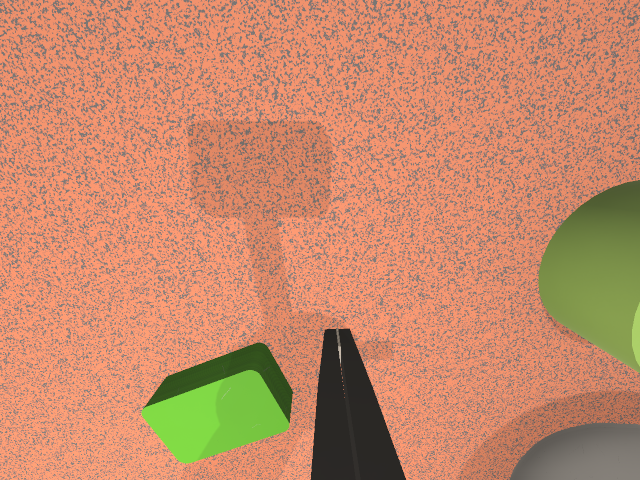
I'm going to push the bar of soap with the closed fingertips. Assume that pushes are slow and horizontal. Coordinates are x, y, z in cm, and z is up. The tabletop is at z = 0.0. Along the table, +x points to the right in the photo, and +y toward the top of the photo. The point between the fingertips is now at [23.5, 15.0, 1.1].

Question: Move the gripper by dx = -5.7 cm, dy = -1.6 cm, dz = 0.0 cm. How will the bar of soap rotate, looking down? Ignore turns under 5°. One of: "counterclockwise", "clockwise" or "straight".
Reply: counterclockwise
